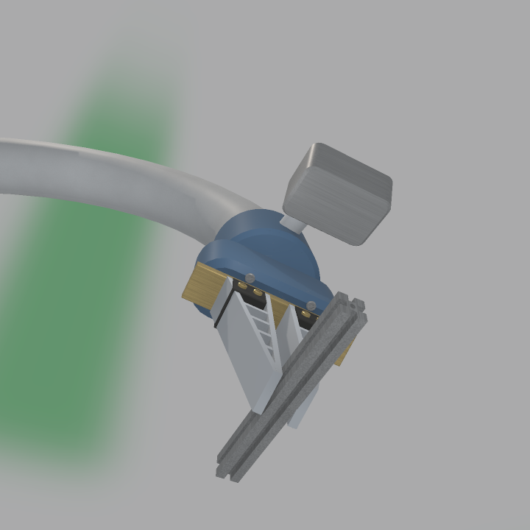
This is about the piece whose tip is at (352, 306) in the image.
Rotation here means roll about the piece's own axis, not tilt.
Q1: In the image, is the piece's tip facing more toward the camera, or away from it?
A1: Toward
